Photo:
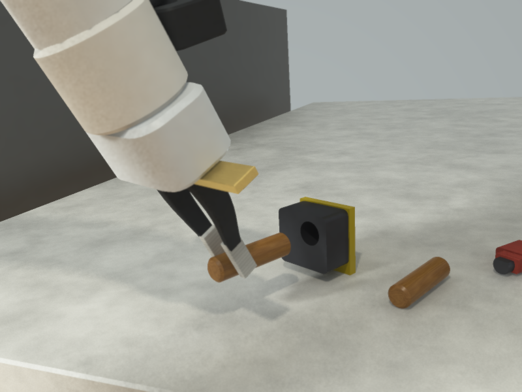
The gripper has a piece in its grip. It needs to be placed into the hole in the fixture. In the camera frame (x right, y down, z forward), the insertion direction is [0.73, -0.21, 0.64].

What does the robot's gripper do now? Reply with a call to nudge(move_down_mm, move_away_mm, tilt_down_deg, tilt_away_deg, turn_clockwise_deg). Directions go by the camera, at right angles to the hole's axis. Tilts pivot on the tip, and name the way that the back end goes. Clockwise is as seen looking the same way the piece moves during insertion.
nudge(0.0, 0.0, 0, 0, 0)

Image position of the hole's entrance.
(309, 233)

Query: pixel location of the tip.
(283, 243)

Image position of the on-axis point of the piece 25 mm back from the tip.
(259, 252)

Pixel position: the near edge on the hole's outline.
(317, 230)

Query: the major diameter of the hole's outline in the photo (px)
25

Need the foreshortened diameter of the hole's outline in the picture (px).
17

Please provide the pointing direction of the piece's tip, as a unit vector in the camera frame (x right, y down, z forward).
[0.73, -0.21, 0.64]

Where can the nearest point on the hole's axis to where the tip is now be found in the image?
(283, 243)

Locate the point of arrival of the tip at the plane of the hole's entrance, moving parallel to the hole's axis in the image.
(309, 233)

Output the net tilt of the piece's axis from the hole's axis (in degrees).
0

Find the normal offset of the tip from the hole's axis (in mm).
0
